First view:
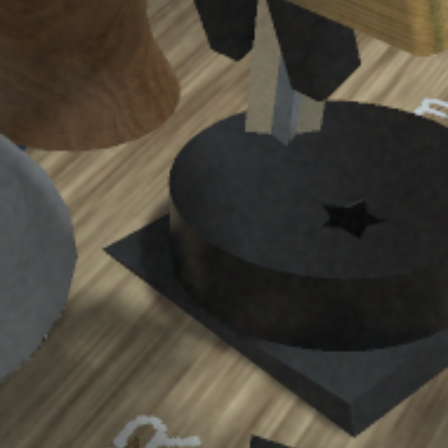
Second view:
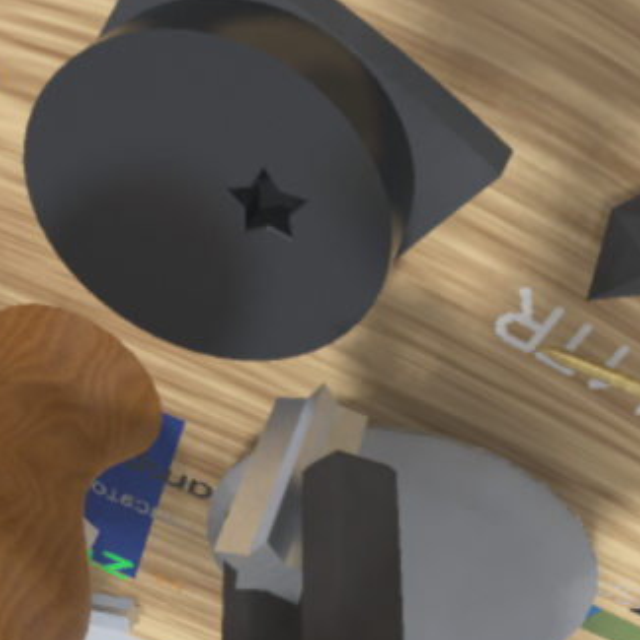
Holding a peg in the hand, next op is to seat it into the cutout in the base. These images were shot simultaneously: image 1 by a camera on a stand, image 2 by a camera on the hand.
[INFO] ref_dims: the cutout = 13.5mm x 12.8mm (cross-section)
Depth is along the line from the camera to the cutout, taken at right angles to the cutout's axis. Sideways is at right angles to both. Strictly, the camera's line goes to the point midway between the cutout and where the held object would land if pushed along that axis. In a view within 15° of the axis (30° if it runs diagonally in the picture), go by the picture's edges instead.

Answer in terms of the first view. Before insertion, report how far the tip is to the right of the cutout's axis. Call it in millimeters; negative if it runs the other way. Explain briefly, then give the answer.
Tip at (280, 123), cutout at (350, 217)
Gap along the axis ≈ 29.8 mm
Pushed straight in, it lands at (273, 265)
Its miss has a component of 72.9 px left
Scale that way ≈ 5.21 px/mm
Offset = 72.9 / 5.21 = 14.0 mm
=> -14.0
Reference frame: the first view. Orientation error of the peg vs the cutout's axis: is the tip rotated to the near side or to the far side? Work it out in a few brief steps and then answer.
Tip at (280, 123)
10 mm back along its center line: (287, 71)
If it were straight, that would be at (283, 69)
The difference has a component of 1.6 px to the near side
At about 2.8 px/mm, that's 1.6 / 2.8 = 0.6 mm
Its back end leans asin(0.6 / 10) = 3° that way, so its tip points to the far side
=> far side
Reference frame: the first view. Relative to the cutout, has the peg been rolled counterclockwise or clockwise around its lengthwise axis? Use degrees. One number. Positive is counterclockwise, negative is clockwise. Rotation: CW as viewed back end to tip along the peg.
-2
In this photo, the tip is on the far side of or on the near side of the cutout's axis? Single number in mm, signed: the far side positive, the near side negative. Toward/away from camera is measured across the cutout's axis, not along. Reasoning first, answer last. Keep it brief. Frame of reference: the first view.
The first view: tip at (280, 123), cutout at (350, 217)
The second view: tip at (321, 416), cutout at (265, 206)
Let g be the gap along the axis, d the offset away from the first view's camera, and s the offset to the right in the first view
s ≈ -14.0 mm
In the first view it looks 14.8 mm out along the axis: 0.84 g + 0.55 d + 0.02 s = 14.8
In the second view it looks 22.8 mm across the axis (right is positive): -0.84 d - 0.55 s = 22.8
Solving: g = 29.7 mm, d = -18.0 mm
=> -18.0
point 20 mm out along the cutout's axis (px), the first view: (359, 127)
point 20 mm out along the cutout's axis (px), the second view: (216, 279)
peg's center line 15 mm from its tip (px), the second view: (293, 497)
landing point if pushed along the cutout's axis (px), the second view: (374, 289)
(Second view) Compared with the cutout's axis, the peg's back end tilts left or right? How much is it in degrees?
1° right
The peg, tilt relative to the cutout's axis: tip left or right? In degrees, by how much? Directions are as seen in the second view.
1° left
